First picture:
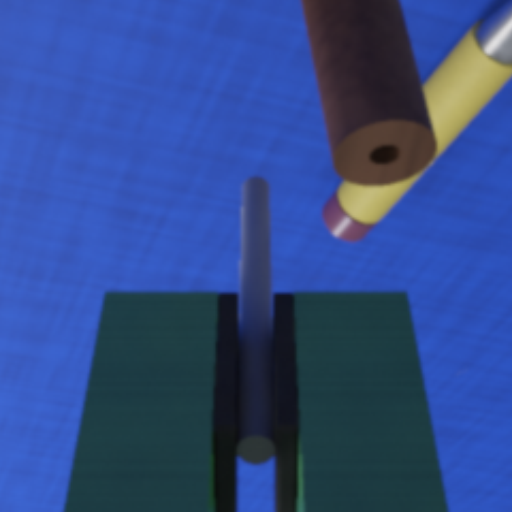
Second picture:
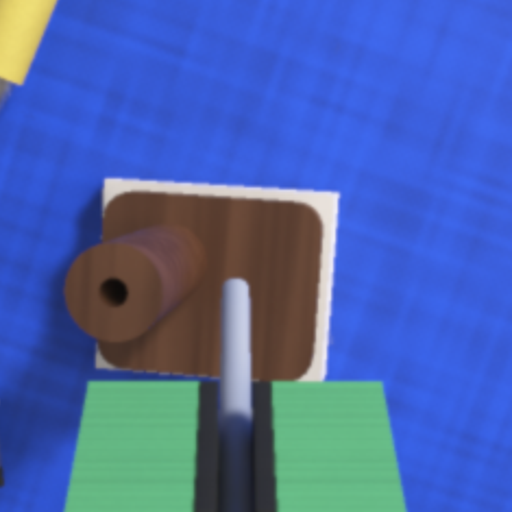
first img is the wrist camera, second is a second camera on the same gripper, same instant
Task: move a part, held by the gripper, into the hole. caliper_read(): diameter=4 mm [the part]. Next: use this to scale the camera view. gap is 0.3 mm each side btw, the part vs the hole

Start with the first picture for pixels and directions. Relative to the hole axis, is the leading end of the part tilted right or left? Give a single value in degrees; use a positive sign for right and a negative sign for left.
2.5

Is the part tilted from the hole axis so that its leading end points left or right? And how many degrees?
right, 2.5°

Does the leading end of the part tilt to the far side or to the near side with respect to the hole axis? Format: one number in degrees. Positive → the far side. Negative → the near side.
24.2

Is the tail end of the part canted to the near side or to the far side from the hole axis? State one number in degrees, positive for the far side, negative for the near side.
-24.2
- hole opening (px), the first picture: (384, 154)
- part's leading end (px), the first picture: (255, 188)
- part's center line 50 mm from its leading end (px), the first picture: (255, 421)
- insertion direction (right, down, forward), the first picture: [-0.12, -0.81, 0.58]
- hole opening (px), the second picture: (113, 292)
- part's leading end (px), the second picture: (235, 290)
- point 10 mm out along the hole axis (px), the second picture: (98, 300)
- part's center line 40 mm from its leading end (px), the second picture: (235, 459)
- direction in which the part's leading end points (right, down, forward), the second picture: [0.00, -0.52, 0.86]
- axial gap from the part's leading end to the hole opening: 3 mm
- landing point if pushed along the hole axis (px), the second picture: (237, 287)
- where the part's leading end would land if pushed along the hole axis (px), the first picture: (253, 171)
